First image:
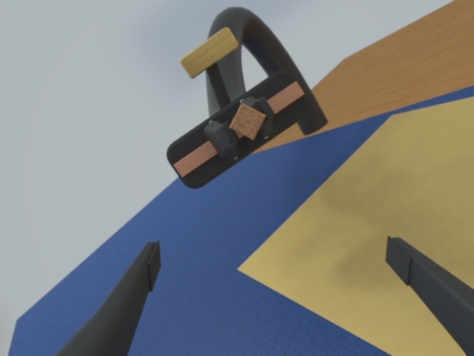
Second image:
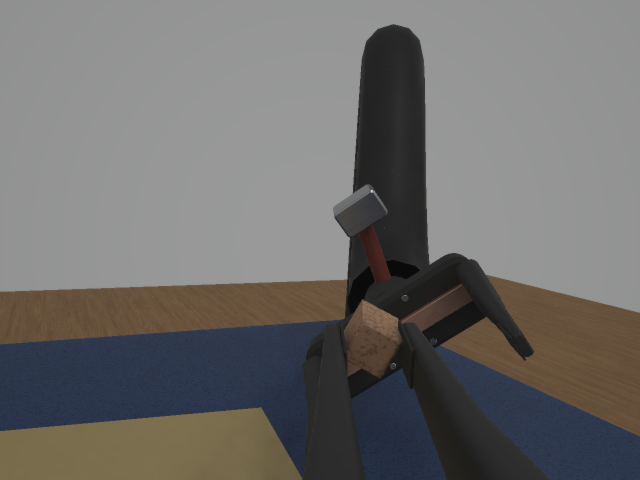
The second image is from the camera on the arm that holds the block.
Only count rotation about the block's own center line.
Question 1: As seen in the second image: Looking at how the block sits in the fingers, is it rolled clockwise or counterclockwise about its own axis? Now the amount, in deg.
29 degrees clockwise
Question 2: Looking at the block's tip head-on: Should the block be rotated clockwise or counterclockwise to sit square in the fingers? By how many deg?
29 degrees clockwise
